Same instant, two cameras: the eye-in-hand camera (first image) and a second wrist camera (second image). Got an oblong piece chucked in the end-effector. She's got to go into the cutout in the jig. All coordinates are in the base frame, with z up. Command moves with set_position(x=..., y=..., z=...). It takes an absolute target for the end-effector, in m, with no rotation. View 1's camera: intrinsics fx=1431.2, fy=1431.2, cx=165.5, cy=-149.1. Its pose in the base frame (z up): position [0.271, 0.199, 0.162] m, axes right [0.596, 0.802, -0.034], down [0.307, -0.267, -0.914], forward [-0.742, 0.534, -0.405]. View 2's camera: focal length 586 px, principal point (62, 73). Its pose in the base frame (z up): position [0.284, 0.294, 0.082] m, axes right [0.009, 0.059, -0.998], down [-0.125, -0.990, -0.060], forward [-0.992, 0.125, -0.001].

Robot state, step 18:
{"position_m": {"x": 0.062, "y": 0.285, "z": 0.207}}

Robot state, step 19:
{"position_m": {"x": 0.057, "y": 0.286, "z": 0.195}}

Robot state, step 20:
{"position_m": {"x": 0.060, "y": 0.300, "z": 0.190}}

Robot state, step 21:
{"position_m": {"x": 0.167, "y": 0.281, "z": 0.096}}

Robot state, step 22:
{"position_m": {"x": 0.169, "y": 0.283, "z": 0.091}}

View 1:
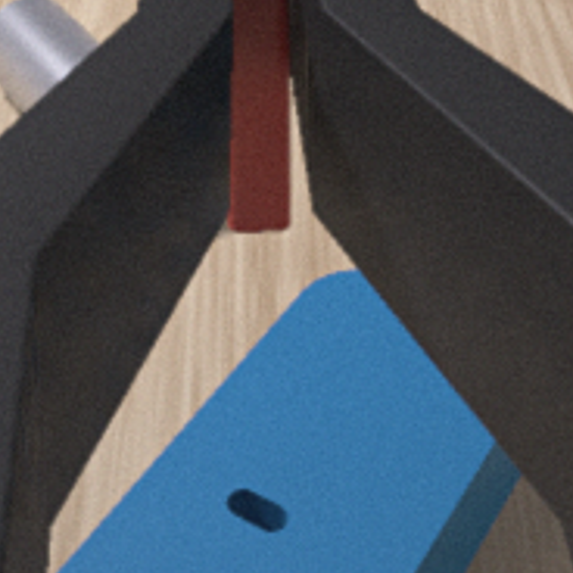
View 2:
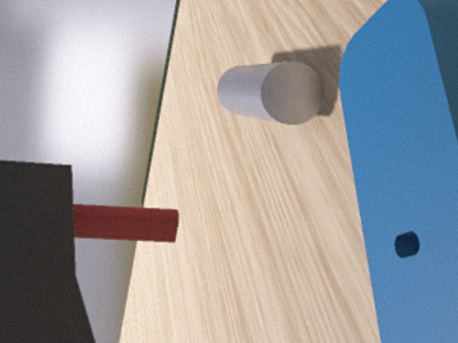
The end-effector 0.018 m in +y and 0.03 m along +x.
set_position(x=0.199, y=0.301, z=0.091)
